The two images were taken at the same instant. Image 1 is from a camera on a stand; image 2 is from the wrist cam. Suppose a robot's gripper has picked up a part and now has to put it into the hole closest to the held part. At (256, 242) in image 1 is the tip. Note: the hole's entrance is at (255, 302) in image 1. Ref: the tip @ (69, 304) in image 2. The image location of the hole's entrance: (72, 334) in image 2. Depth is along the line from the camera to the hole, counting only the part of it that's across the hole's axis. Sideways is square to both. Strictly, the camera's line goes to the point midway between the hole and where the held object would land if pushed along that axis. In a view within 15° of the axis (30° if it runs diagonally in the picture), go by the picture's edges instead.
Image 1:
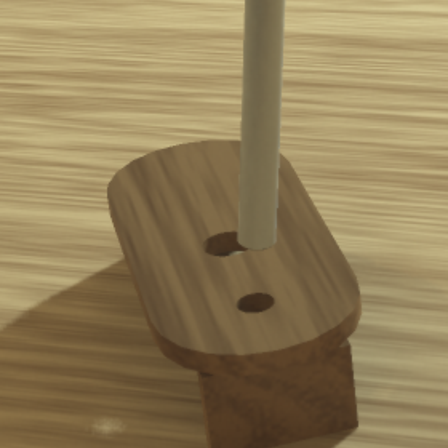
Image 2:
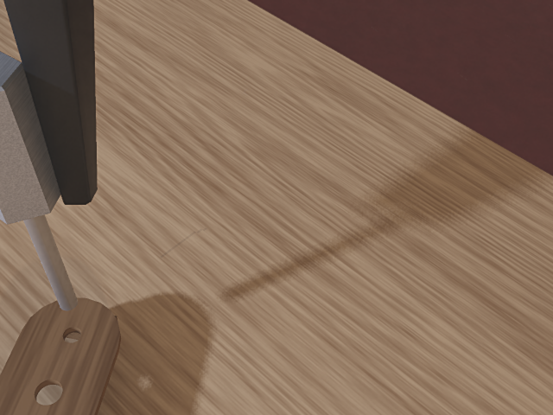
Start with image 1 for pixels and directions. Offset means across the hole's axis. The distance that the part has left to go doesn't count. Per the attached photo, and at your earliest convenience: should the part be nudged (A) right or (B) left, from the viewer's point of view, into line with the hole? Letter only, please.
B
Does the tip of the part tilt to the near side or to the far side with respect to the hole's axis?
far side
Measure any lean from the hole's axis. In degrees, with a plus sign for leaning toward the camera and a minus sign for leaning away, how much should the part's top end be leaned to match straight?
-2.2°
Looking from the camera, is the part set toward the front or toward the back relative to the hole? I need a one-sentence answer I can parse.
It is set toward the front.
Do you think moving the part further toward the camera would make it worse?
Yes
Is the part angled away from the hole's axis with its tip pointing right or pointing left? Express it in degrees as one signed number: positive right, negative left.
-7.5
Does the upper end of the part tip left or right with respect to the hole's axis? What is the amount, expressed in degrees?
right, 7.5°
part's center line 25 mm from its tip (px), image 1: (264, 27)
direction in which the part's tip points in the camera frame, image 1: [-0.06, 0.91, 0.42]
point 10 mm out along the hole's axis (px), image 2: (65, 313)
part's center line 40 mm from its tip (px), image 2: (16, 174)
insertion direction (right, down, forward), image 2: [-0.11, 0.66, 0.75]
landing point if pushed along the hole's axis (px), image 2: (74, 324)
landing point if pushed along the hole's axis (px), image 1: (265, 314)
